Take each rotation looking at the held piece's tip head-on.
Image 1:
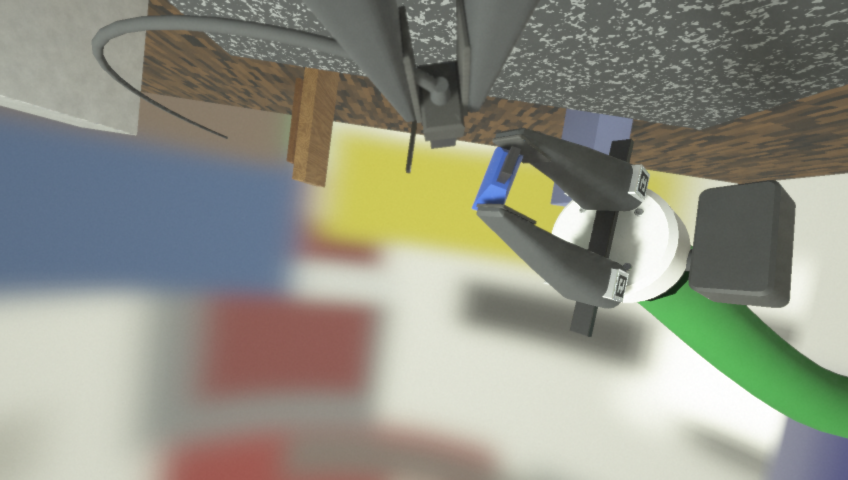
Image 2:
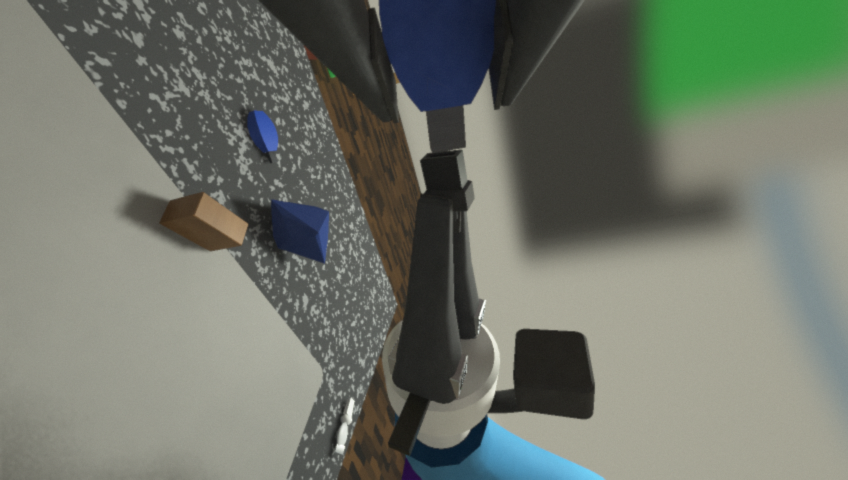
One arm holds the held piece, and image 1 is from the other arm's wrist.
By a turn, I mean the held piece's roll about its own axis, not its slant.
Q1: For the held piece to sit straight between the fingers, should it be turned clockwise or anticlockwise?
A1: Anticlockwise
